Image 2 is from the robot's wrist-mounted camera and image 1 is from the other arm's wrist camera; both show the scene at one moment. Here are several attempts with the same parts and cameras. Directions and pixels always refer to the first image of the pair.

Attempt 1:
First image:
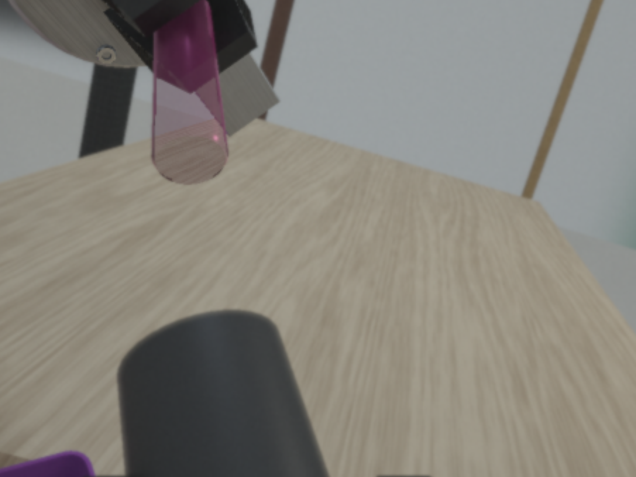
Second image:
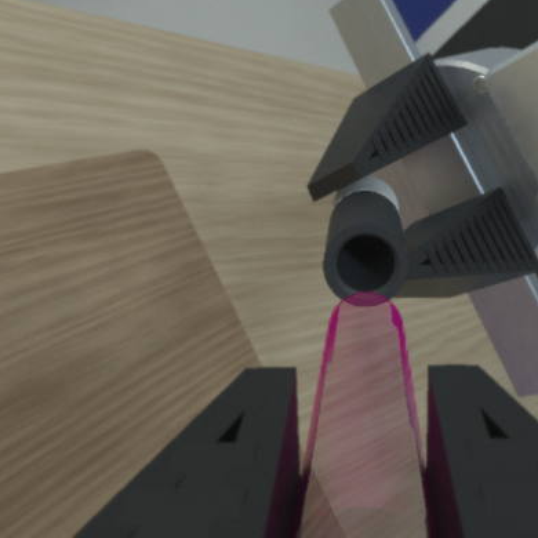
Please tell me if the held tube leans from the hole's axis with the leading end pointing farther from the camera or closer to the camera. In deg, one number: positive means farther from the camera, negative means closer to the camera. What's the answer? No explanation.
3
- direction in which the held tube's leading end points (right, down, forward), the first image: [0.13, 0.67, -0.73]

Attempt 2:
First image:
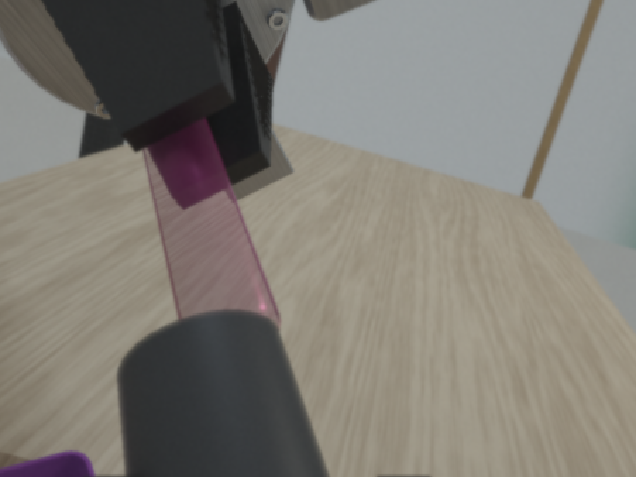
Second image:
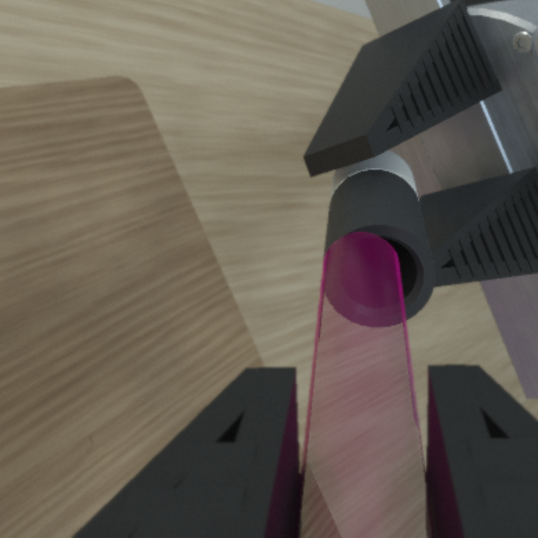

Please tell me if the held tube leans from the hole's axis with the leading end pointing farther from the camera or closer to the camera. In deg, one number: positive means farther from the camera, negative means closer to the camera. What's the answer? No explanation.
0
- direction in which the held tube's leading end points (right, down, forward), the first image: [0.29, 0.60, -0.75]

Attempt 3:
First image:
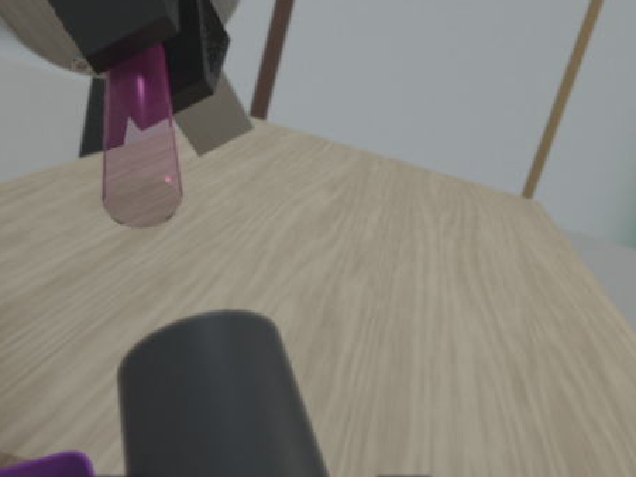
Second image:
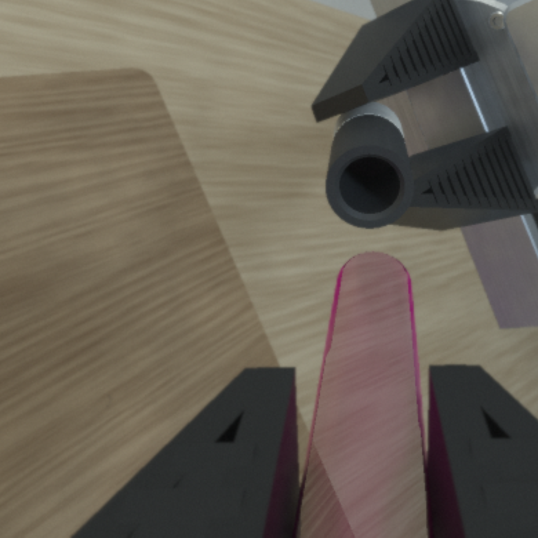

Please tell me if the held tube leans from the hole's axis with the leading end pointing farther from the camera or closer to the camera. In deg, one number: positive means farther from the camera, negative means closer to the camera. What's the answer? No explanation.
-1
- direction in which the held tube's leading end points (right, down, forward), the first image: [0.20, 0.61, -0.77]

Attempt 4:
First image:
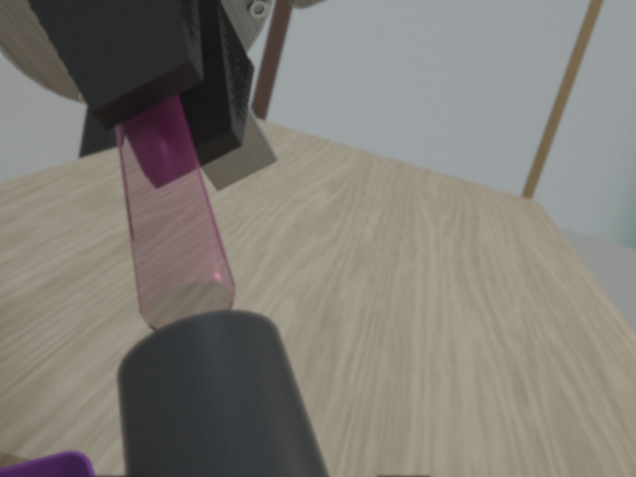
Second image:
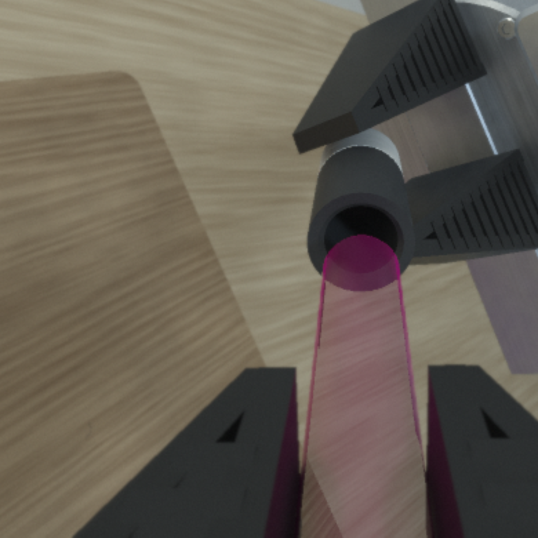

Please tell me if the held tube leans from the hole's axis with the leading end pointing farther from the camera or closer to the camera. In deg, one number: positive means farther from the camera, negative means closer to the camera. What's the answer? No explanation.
0
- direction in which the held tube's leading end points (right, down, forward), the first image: [0.28, 0.61, -0.75]
